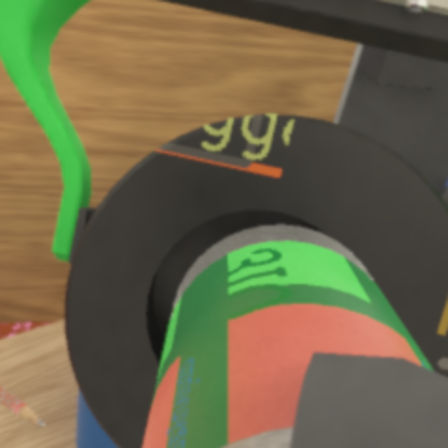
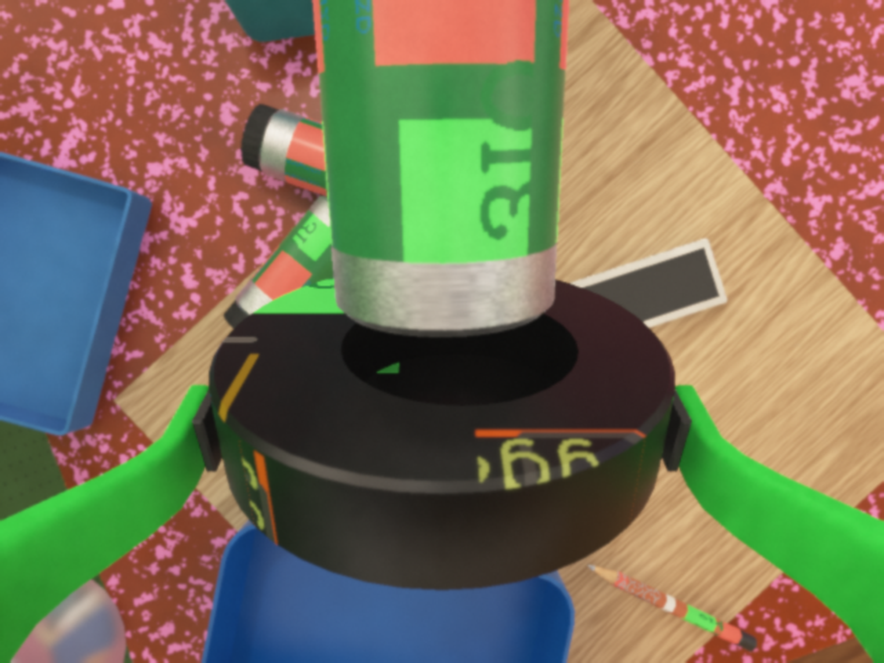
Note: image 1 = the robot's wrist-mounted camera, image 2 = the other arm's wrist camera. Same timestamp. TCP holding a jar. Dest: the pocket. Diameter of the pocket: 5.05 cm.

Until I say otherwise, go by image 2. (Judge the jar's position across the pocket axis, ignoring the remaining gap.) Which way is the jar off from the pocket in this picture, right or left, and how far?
Left, 3 mm
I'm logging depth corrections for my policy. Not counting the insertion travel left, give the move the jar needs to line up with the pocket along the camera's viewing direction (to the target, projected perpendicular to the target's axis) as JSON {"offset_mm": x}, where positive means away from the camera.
{"offset_mm": 3}
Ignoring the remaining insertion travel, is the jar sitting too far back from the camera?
No.
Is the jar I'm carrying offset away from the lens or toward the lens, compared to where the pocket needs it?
It's offset toward the lens.
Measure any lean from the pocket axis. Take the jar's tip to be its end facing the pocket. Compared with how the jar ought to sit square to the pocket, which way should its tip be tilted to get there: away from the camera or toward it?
Away from the camera
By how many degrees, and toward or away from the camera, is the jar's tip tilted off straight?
7 degrees, toward the camera.
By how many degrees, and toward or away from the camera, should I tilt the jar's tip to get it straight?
7 degrees, away from the camera.
